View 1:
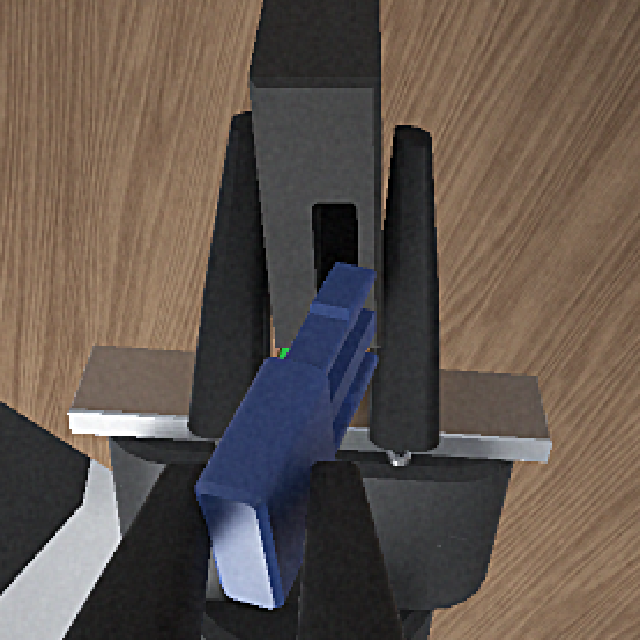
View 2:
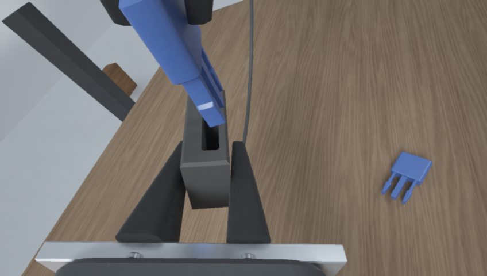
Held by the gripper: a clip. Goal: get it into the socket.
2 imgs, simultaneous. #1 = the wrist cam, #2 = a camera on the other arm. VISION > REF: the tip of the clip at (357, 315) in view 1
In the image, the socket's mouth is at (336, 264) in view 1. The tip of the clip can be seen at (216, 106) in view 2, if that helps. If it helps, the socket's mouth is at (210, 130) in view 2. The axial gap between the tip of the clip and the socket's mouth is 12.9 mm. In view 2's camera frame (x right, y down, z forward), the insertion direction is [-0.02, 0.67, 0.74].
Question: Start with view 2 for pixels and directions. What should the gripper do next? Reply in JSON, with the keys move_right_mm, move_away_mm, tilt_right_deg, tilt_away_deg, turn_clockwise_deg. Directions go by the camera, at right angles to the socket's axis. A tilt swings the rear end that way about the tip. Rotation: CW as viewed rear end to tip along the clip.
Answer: {"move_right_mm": -3.4, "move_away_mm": 0.6, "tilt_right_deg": 19, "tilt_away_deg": 5, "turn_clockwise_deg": 0}
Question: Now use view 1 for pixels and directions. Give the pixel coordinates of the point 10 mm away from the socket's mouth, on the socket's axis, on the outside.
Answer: (335, 301)
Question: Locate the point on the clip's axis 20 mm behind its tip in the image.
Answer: (310, 409)
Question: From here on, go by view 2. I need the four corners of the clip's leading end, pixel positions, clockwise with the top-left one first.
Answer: (208, 91), (222, 87), (225, 122), (209, 127)
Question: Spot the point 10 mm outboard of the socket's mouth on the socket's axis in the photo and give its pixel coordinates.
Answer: (208, 111)
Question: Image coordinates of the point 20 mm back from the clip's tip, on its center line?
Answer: (192, 63)
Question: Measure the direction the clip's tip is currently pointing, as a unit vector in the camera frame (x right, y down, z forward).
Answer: [0.29, 0.54, 0.79]
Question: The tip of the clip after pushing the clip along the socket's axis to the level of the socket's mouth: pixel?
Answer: (218, 130)
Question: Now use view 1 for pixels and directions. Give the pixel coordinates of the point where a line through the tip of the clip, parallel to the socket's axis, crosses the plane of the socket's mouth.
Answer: (357, 266)
